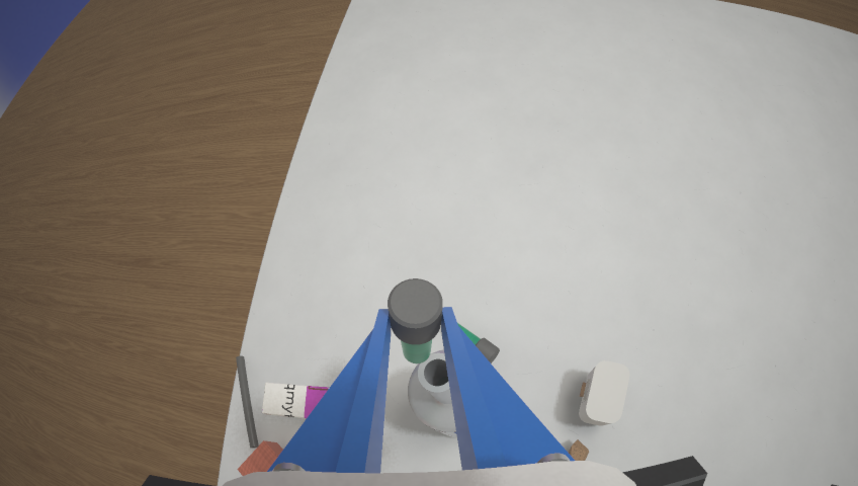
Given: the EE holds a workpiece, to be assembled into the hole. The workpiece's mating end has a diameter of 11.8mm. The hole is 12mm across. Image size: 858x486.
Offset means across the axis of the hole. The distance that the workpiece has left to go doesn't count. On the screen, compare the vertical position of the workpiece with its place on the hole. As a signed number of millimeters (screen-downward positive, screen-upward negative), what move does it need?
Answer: +4.0 mm

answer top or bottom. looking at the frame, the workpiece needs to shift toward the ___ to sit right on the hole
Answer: bottom

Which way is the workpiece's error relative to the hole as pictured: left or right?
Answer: Left

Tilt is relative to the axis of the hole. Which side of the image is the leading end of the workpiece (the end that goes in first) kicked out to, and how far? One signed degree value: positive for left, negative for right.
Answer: 9.2°

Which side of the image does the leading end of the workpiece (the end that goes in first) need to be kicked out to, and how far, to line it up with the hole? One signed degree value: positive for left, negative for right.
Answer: -9.2°

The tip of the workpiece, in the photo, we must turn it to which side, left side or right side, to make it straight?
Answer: right

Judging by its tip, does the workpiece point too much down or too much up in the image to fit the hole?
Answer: down

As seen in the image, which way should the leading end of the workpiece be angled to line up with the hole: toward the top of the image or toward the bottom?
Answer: top

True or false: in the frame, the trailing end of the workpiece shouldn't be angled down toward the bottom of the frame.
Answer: False
